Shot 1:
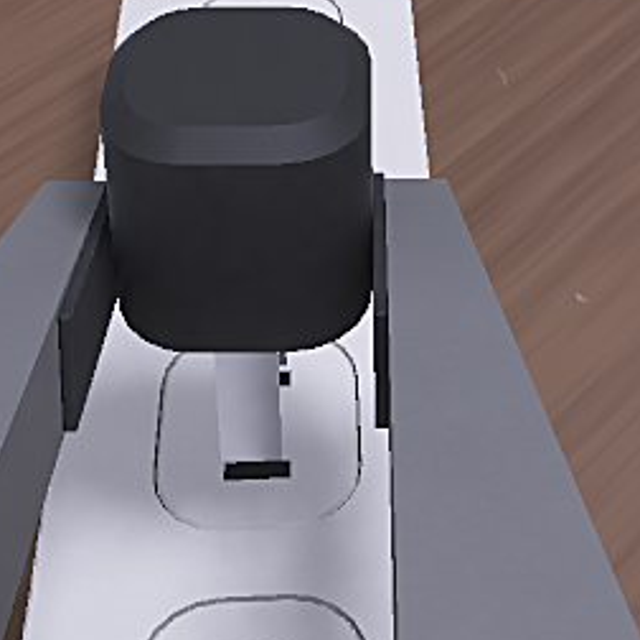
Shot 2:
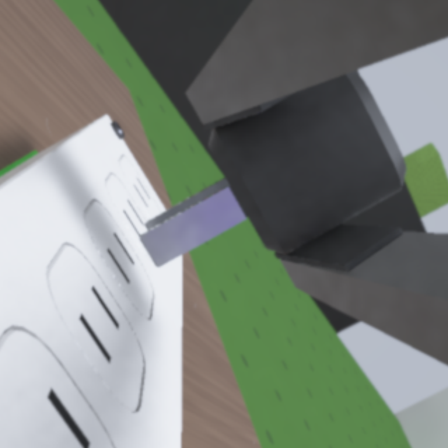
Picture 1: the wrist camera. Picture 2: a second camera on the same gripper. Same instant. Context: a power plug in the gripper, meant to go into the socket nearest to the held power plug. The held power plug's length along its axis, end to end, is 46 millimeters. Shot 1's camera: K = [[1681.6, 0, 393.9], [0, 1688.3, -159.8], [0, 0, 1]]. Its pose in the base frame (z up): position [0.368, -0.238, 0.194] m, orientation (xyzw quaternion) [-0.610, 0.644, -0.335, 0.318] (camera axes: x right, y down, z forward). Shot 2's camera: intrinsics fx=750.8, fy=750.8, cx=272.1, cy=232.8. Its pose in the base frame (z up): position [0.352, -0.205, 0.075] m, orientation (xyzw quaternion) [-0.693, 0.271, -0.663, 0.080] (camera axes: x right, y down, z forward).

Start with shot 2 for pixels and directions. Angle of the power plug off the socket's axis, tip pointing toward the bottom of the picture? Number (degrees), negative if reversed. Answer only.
-1
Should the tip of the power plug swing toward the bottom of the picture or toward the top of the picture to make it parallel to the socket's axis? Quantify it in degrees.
down, 1 degree
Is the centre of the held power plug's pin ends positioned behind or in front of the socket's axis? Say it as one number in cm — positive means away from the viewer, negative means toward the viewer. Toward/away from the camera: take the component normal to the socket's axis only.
-0.35
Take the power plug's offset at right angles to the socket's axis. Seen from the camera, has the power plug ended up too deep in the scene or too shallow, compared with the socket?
Too shallow
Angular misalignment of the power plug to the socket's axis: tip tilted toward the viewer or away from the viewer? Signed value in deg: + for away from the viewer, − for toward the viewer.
0
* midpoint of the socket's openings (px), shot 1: (258, 423)
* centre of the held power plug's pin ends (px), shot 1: (255, 408)
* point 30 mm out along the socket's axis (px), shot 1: (245, 215)
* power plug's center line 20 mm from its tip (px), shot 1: (248, 268)
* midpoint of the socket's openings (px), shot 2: (121, 256)
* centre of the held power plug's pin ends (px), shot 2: (149, 244)
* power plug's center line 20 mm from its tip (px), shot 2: (247, 190)
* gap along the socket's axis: 0.62 cm
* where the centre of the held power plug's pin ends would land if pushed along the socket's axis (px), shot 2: (119, 261)
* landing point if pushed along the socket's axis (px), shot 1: (258, 449)
